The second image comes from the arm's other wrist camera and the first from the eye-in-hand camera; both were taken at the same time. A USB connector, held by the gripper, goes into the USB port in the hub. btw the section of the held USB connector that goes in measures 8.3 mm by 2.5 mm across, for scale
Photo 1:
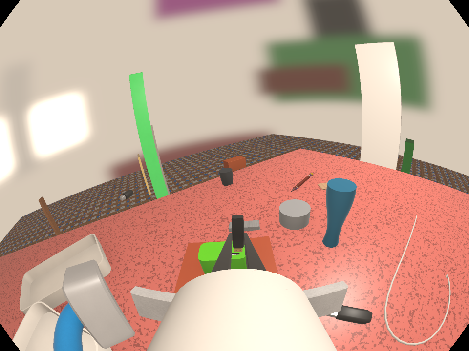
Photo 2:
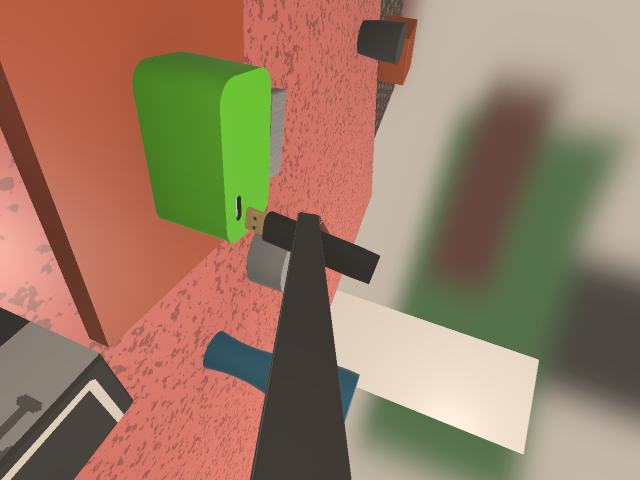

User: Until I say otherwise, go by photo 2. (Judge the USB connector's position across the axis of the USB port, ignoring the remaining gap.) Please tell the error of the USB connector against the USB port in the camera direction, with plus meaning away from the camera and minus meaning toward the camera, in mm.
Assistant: +3.0 mm

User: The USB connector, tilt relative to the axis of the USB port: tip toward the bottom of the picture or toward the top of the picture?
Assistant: Up

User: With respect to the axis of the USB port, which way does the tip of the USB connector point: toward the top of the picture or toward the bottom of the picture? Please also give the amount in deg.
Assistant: 5° up

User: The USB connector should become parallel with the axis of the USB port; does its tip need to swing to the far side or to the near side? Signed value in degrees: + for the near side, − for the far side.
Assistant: -3

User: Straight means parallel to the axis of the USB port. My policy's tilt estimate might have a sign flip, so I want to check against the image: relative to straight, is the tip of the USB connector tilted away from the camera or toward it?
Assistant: The tip is tilted toward the camera.

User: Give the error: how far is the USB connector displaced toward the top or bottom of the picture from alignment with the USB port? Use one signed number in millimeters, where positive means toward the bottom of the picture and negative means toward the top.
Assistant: +1.9 mm

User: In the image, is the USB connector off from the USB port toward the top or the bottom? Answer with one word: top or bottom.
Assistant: bottom
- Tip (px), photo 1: (238, 251)
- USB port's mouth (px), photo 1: (235, 253)
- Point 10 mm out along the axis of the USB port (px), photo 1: (234, 247)
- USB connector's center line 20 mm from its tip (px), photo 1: (238, 236)
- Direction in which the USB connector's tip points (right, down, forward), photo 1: [0.03, 0.93, 0.38]
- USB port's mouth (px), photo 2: (238, 208)
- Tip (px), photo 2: (247, 217)
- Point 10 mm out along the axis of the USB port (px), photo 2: (267, 217)
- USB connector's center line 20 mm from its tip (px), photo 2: (303, 240)
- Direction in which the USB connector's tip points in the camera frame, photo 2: [-0.91, -0.37, 0.17]
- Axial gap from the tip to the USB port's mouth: 2.2 mm
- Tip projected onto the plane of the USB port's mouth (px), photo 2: (241, 215)
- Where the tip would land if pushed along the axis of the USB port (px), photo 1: (238, 252)
